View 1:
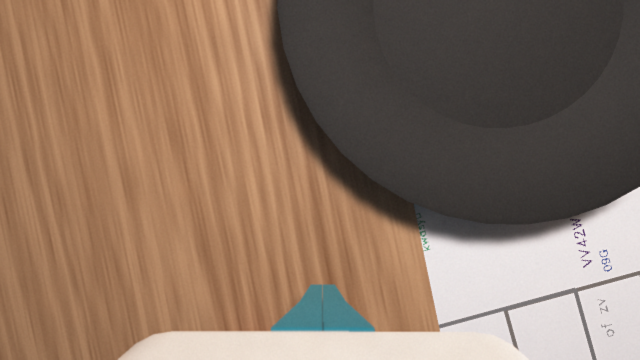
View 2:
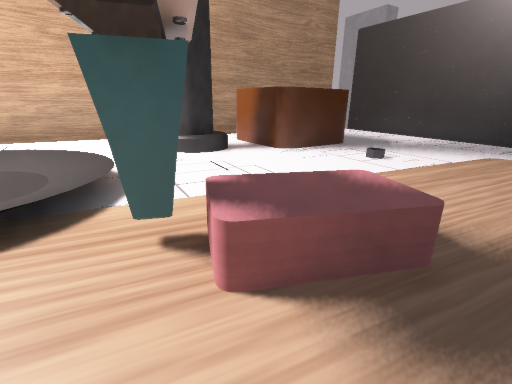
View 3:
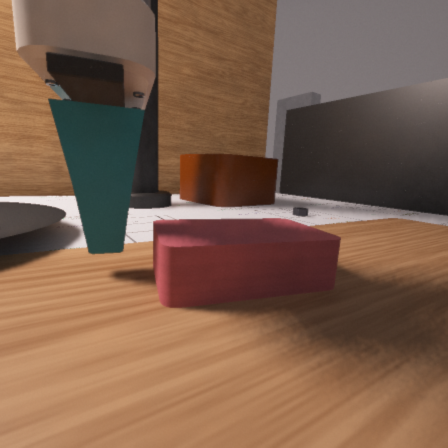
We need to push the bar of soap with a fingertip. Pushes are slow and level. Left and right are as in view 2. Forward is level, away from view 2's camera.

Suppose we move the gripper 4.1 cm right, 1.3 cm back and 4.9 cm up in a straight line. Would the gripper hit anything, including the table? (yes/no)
no
